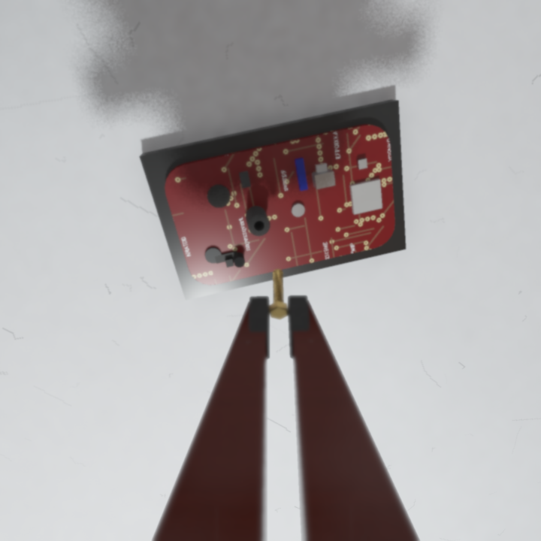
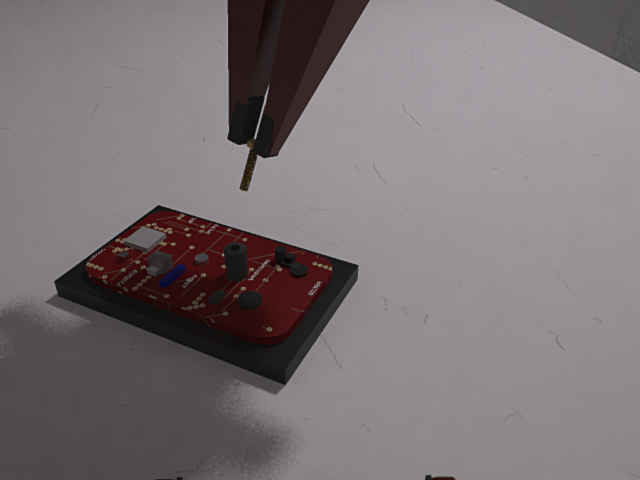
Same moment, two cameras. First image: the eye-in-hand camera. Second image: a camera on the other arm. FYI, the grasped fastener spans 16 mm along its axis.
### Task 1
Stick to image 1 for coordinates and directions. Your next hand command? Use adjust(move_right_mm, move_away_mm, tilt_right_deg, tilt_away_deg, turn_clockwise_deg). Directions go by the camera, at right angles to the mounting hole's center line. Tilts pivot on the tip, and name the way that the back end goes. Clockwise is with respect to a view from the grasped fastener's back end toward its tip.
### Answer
adjust(-0.7, -10.0, 12, -15, 0)
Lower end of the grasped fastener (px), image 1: (277, 272)
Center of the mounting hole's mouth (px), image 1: (259, 225)
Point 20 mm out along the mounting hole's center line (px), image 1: (266, 248)
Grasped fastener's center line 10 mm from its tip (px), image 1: (278, 296)
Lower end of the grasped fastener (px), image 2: (243, 189)
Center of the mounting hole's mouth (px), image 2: (235, 247)
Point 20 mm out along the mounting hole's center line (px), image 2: (230, 193)
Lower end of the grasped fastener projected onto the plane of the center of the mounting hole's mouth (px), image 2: (246, 230)
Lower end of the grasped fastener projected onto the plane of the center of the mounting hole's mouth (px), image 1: (270, 252)

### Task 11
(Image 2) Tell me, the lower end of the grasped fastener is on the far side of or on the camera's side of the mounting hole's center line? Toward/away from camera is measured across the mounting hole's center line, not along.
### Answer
Far side

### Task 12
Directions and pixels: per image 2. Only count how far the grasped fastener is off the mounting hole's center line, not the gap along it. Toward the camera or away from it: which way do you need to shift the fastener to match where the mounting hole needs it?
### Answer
Toward

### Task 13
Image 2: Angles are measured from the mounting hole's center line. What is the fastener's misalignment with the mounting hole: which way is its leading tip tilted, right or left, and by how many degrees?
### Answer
Left, 17 degrees

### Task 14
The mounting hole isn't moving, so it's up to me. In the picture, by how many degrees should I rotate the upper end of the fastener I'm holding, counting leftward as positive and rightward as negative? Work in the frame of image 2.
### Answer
17°
